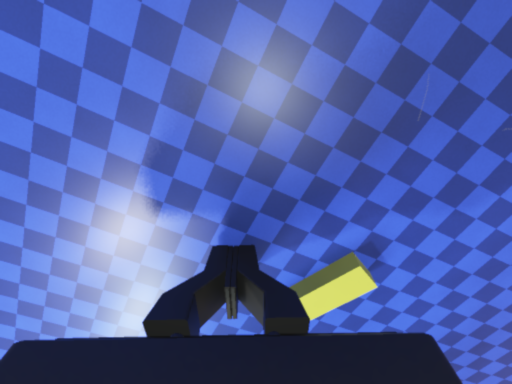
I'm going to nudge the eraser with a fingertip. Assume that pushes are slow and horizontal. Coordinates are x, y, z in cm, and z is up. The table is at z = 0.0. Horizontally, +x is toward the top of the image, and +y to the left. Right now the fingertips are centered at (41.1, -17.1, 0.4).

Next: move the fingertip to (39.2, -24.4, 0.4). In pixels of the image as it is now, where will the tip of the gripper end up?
(361, 283)

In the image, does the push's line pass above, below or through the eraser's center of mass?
Above it

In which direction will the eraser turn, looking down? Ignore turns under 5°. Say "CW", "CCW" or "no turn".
CW
